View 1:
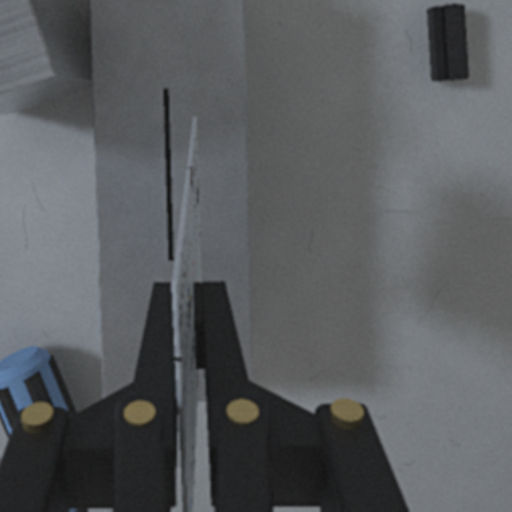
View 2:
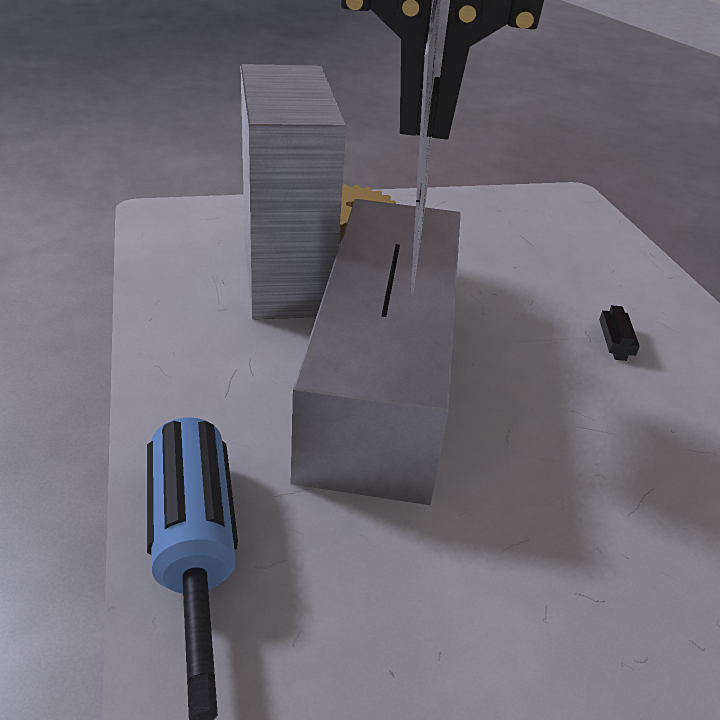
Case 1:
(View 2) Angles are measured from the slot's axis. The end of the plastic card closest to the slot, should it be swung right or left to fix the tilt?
It should be swung left.

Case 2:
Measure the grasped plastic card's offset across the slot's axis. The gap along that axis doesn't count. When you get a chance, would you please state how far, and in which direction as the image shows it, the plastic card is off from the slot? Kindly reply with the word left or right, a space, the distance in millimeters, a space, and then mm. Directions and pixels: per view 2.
right 8.7 mm

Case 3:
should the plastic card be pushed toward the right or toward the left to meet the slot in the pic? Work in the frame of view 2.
toward the left

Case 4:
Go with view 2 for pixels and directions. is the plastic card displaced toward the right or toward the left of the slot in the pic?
toward the right

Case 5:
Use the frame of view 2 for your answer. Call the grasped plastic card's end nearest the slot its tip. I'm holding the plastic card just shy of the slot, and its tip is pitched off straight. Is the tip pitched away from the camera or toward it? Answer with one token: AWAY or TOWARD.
AWAY

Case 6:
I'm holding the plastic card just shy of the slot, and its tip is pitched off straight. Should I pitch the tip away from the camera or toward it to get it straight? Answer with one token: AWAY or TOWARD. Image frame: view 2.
TOWARD

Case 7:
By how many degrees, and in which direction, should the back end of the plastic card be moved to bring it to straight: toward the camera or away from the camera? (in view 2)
13.7°, away from the camera

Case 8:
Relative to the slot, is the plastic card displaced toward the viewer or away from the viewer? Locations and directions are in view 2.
Toward the viewer

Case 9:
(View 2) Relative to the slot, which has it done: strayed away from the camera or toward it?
toward
